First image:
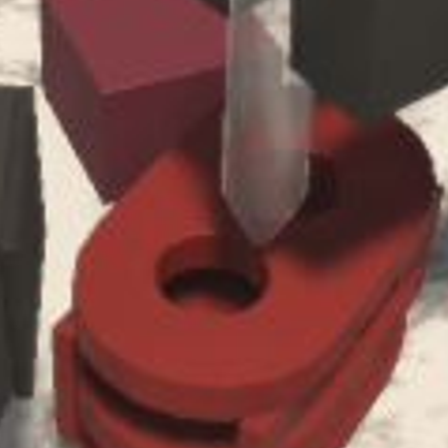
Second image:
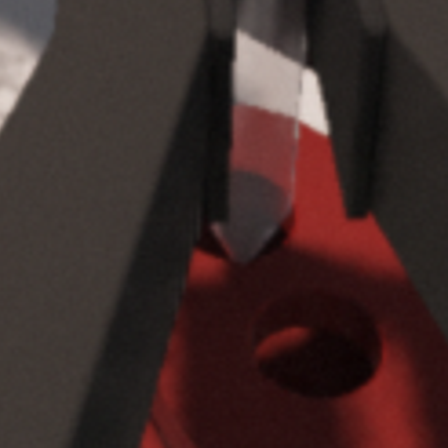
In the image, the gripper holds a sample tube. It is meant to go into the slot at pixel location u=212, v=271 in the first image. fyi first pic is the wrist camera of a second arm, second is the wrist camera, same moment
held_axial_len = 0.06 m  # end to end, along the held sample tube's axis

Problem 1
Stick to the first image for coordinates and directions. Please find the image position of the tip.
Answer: (260, 239)
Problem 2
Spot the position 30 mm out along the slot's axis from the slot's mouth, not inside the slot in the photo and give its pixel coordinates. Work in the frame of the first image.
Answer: (226, 70)
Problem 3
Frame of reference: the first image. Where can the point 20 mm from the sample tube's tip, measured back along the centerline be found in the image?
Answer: (269, 112)
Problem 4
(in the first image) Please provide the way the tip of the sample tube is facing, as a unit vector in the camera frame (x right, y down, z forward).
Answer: [0.00, 0.71, 0.70]
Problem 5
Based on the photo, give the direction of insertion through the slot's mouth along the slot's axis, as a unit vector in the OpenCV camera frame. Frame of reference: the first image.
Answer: [-0.02, 0.72, 0.69]
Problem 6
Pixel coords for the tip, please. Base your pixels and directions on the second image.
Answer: (241, 254)
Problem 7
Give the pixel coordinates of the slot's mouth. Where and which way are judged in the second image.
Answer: (234, 211)
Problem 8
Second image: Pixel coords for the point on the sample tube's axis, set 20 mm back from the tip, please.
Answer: (249, 115)
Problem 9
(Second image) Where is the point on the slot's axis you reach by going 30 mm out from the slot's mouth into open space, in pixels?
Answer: (247, 2)
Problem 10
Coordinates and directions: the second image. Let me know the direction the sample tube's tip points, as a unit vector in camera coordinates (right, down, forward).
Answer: [0.02, 0.78, 0.63]
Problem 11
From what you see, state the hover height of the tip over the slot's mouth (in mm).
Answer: 1.2
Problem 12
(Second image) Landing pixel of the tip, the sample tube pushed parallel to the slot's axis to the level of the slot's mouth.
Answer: (240, 262)
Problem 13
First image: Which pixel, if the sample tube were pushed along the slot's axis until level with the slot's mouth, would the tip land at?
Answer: (259, 246)
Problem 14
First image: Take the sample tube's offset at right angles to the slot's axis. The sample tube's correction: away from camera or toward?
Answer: Toward the camera.
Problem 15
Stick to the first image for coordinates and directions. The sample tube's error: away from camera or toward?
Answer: Away from the camera.
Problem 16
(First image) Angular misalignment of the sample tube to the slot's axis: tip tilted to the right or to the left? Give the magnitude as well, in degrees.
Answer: 1 degree right
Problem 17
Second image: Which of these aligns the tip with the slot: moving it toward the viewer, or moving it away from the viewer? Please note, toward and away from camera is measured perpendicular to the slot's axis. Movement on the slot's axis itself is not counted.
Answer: Away
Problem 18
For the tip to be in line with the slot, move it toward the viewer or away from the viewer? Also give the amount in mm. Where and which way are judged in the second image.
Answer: 7.0 mm away
